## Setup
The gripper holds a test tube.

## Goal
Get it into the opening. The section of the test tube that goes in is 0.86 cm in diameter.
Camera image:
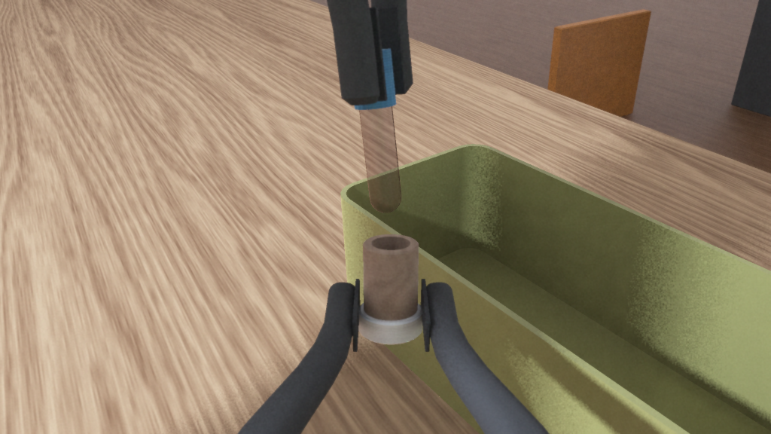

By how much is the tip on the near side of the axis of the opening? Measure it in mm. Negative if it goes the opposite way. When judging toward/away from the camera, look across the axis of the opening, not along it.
-1
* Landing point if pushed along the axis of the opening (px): (387, 241)
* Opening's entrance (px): (390, 243)
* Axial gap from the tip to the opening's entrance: 9 mm
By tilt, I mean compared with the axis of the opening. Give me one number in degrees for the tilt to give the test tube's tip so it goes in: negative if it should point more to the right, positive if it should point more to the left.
+6°
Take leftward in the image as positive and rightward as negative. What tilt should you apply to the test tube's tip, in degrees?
6°
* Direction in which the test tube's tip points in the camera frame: [0.11, 0.95, 0.29]
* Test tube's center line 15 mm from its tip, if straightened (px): (387, 157)
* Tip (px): (387, 211)
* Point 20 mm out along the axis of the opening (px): (391, 171)
